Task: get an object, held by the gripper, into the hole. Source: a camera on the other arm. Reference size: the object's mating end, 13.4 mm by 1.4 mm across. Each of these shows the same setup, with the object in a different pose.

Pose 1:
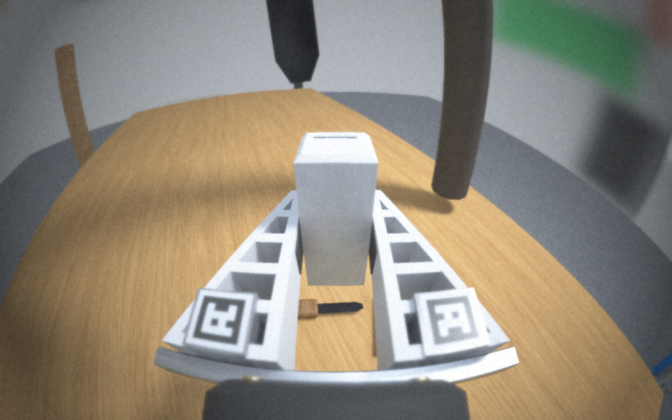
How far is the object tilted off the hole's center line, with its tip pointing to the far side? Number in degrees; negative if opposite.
1
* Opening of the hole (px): (334, 136)
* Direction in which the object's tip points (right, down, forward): [0.10, 0.79, 0.61]
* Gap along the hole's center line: 18.6 mm

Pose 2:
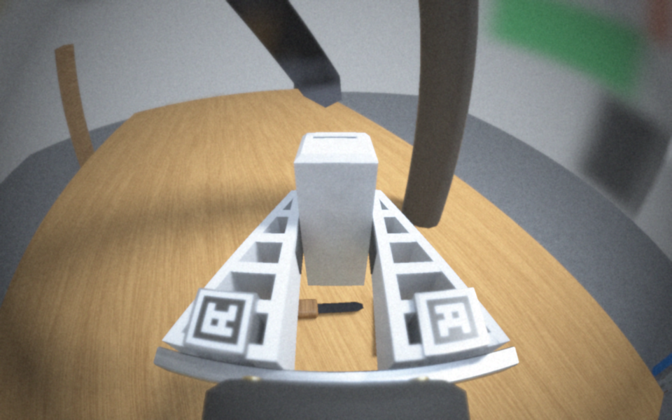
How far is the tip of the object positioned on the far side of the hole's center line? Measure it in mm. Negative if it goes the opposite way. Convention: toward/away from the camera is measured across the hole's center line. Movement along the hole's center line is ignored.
4.8
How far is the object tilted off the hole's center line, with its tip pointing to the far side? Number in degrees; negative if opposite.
19
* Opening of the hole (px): (334, 136)
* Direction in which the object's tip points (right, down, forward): [0.48, 0.48, 0.73]
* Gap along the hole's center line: 10.4 mm

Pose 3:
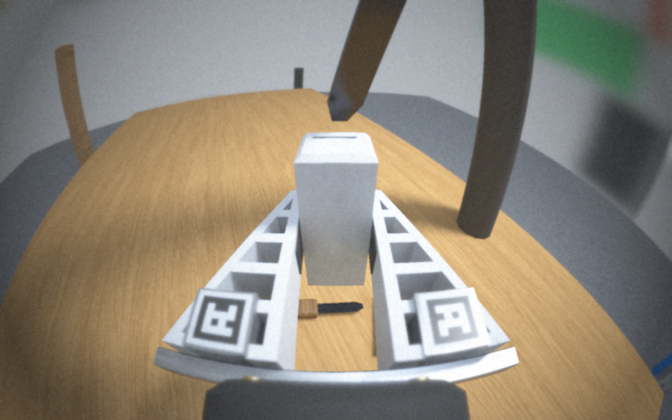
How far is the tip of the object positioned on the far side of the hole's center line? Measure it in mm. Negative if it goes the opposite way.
11.4
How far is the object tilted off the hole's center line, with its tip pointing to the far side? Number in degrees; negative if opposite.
20
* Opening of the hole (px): (334, 136)
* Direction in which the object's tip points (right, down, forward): [-0.26, 0.53, 0.81]
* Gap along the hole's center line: 2.2 mm

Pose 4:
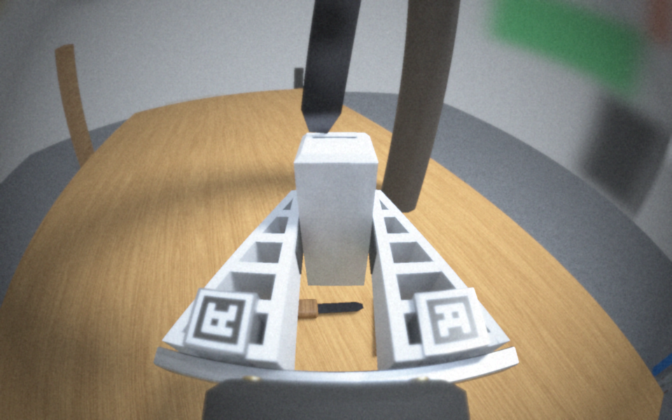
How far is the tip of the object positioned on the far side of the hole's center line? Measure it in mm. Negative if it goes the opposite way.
2.6
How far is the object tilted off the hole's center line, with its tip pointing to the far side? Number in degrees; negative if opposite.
2
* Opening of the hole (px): (334, 136)
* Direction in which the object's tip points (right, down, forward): [-0.15, 0.78, 0.61]
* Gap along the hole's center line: 0.6 mm

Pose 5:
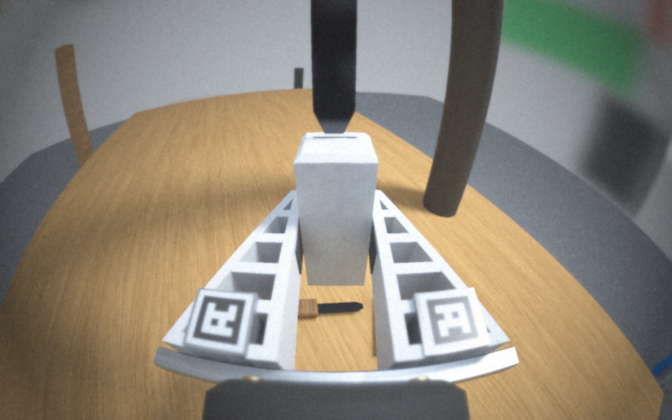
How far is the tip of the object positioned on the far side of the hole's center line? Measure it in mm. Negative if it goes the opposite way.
0.0
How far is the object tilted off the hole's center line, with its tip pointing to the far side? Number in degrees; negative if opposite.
0
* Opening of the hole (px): (334, 136)
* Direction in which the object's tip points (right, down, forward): [0.00, 0.80, 0.60]
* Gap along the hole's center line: 1.1 mm

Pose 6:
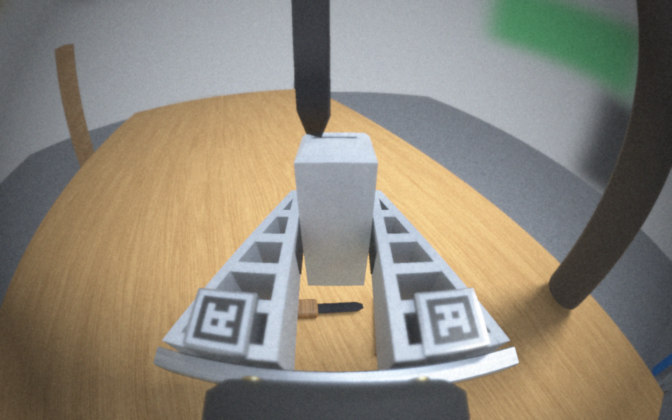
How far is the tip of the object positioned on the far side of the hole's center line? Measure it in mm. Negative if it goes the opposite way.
0.9
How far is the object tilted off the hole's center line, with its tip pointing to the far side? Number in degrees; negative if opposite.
1
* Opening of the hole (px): (334, 136)
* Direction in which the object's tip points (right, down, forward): [0.00, 0.79, 0.62]
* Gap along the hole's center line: 0.2 mm
